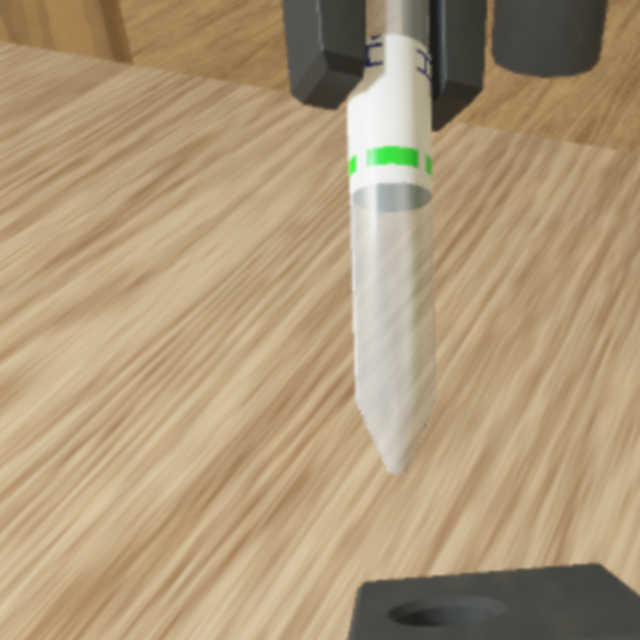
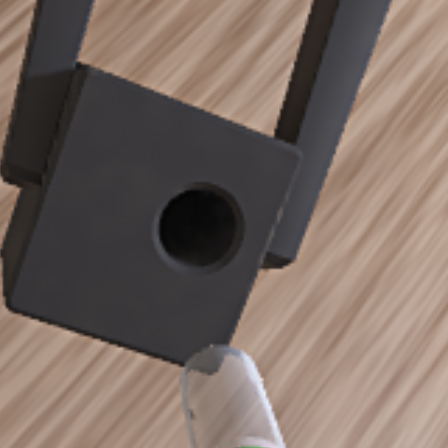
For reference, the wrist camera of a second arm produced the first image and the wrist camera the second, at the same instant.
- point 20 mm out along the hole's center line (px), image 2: [225, 254]
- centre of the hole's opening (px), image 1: [446, 610]
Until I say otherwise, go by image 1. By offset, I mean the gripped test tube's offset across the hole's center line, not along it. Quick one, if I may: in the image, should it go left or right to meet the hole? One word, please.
right
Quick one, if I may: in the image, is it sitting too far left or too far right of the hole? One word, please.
left
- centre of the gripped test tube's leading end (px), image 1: [398, 473]
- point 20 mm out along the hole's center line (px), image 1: [435, 455]
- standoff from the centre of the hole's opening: 16.8 mm
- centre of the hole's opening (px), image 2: [198, 229]
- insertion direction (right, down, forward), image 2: [-0.17, -0.32, 0.93]
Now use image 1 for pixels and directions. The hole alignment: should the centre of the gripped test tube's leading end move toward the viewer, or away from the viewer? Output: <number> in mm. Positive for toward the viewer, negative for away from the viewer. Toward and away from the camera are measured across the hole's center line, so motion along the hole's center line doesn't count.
15.5
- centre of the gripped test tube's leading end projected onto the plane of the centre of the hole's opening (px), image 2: [191, 326]
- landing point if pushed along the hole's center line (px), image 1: [407, 586]
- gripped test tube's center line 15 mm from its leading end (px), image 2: [222, 396]
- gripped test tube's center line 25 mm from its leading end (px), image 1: [394, 297]
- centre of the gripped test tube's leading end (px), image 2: [211, 355]
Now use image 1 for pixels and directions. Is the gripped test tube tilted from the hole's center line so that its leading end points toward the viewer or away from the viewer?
toward
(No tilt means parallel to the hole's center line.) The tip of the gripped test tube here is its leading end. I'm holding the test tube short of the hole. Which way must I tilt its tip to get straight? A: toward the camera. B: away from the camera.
B
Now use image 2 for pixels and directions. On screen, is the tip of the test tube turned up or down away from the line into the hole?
up
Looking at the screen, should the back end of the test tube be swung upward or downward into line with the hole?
upward
